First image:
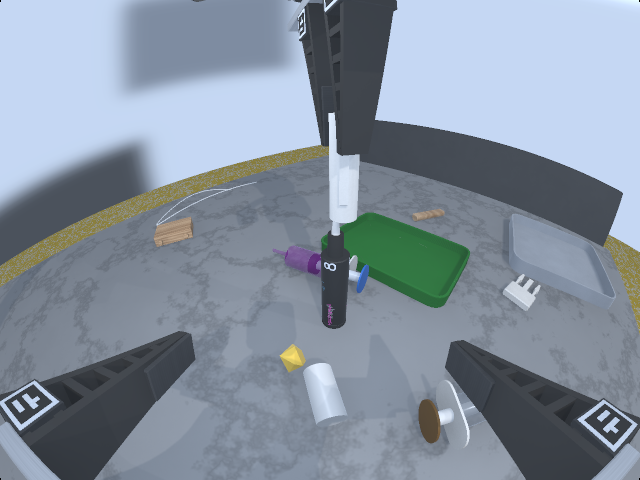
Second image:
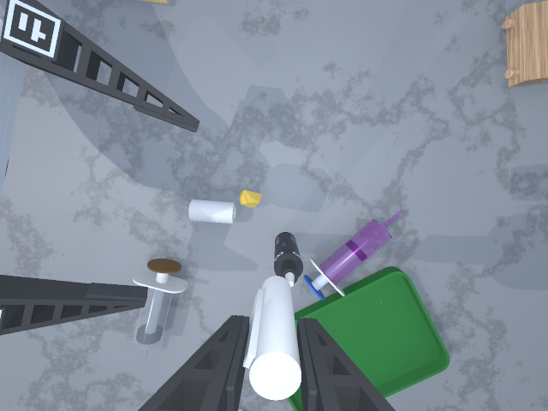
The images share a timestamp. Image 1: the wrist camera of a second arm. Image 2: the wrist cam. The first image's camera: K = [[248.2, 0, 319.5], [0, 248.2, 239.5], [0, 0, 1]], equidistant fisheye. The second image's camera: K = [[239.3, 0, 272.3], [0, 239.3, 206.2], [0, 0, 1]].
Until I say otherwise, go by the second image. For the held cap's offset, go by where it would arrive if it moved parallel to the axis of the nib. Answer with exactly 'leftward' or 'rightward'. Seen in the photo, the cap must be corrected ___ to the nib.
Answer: rightward
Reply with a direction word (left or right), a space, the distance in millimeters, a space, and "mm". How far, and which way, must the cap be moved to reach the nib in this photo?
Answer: right 7.9 mm
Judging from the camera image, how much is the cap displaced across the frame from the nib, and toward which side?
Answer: 7.9 mm toward the left
